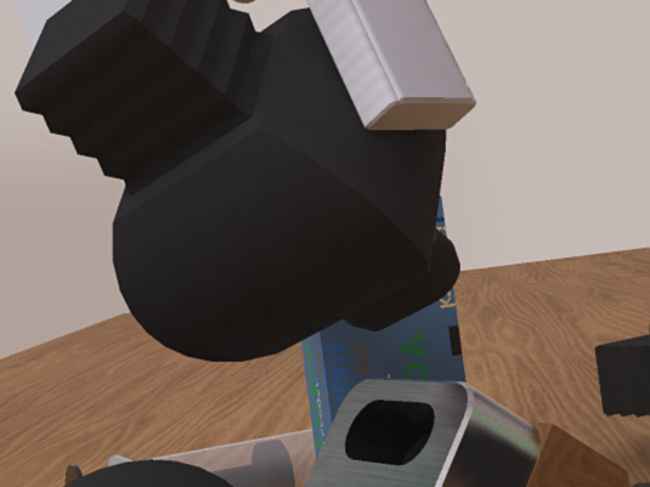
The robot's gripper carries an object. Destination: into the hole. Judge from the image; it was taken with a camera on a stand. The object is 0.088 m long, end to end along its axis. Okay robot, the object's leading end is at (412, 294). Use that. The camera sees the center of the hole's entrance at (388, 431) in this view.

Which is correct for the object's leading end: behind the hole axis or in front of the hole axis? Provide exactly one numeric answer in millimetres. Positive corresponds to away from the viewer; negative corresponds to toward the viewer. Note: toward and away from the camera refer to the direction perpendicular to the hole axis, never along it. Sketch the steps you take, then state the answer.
Leading end at (412, 294), hole at (388, 431)
Gap along the axis ≈ 8.0 mm
Pushed straight in, it lands at (441, 313)
Its miss has a component of 16.2 px away from the viewer
Scale that way ≈ 2.53 px/mm
Offset = 16.2 / 2.53 = 6.4 mm
Answer: +6.4

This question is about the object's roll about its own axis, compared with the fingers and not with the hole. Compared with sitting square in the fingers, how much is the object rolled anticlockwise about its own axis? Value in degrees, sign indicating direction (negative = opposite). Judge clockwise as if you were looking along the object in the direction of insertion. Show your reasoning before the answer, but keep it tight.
Across its leading end, its midline runs from (367, 318) to (459, 269)
Square in the fingers, that would run from (367, 317) to (459, 270)
So it's rolled about 1° anticlockwise
Answer: +1

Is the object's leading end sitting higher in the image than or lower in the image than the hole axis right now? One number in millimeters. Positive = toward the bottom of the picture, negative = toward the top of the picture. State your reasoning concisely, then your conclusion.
Leading end at (412, 294), hole at (388, 431)
Gap along the axis ≈ 8.0 mm
Pushed straight in, it lands at (441, 313)
Its miss has a component of 128.4 px toward the top of the picture
Scale that way ≈ 5.04 px/mm
Offset = 128.4 / 5.04 = 25.5 mm
Answer: -25.5

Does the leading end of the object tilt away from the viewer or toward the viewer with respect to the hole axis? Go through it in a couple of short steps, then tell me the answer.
If it were straight, the object would be seen about 62° from end-on
It's seen about 60° from end-on
Its tail end leans 62 - 60 = 2° toward the viewer, so its leading end points away from the viewer
Answer: away

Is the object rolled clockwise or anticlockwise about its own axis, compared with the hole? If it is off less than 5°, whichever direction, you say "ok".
anticlockwise

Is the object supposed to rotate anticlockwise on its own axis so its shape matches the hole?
no

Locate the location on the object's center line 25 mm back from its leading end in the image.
(326, 221)

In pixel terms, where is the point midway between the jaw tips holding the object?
(316, 214)

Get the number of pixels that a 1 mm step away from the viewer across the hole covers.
2.6

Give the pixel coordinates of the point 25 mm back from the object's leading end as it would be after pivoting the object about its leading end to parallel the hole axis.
(317, 232)
